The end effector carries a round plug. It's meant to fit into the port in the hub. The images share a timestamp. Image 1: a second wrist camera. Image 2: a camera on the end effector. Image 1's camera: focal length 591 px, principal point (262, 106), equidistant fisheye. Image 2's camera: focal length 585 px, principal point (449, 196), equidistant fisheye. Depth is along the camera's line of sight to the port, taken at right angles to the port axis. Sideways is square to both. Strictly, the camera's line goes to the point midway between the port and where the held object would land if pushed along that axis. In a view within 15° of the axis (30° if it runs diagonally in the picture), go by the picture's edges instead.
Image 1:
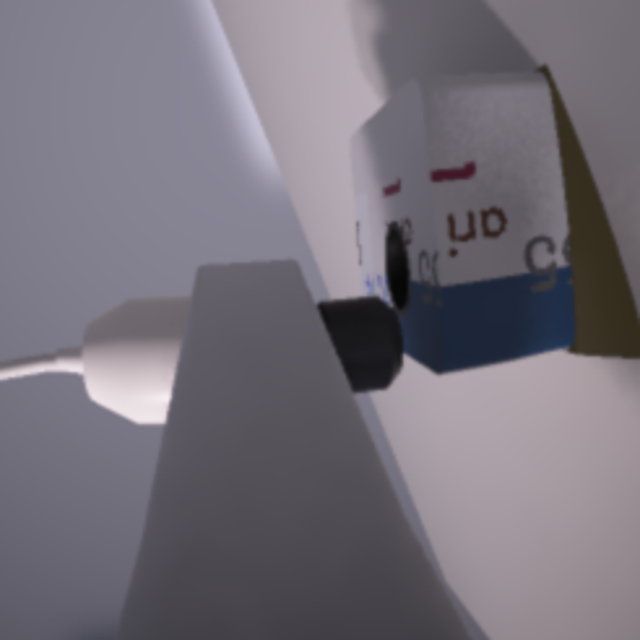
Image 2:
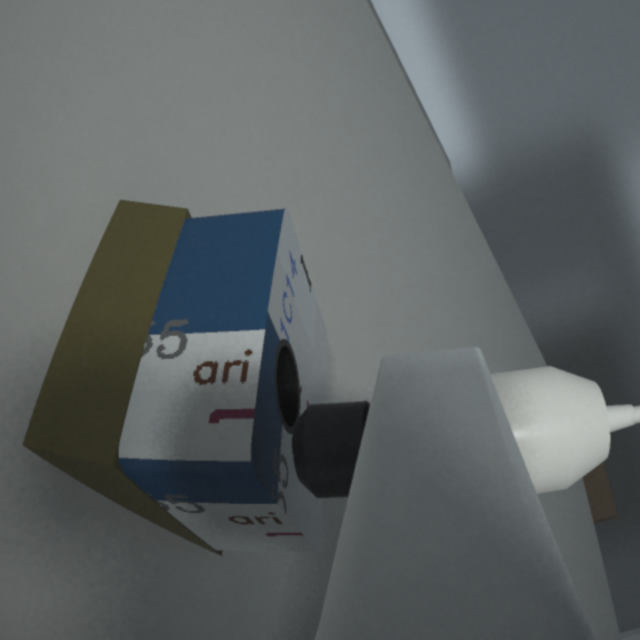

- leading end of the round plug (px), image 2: (301, 451)

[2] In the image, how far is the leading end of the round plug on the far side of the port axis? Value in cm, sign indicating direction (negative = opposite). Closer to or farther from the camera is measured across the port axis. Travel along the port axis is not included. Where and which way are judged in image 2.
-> -1.88

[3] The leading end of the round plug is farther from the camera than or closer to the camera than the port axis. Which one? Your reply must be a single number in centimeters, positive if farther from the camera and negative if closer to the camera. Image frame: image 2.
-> -1.88
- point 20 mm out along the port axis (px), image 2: (387, 379)
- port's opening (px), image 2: (288, 386)
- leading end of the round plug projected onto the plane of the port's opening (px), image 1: (431, 335)
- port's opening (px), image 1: (396, 269)
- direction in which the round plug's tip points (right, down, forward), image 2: [-0.99, 0.10, -0.04]
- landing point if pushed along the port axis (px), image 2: (264, 452)
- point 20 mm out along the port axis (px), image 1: (296, 279)
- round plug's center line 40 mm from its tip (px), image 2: (545, 429)
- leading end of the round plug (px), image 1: (394, 340)
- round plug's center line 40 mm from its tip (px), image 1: (147, 359)

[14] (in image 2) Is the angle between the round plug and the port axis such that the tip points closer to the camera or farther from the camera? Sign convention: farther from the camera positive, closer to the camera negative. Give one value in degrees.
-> 0

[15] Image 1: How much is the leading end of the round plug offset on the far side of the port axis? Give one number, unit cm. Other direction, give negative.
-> -1.83
